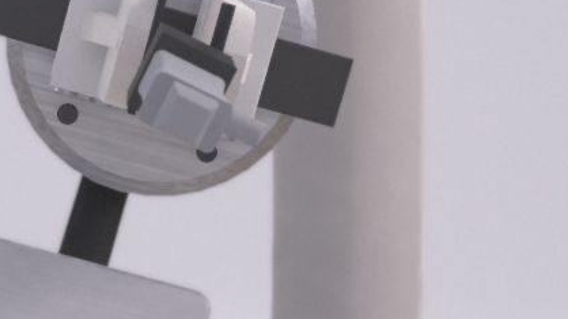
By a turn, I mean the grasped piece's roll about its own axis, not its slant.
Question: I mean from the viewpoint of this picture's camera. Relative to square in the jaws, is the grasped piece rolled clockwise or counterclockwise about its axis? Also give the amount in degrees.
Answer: clockwise, 11°

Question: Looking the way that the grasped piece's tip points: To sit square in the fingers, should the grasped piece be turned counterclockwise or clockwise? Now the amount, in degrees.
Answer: clockwise, 11°

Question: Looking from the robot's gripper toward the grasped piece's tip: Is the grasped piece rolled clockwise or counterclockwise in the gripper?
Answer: counterclockwise
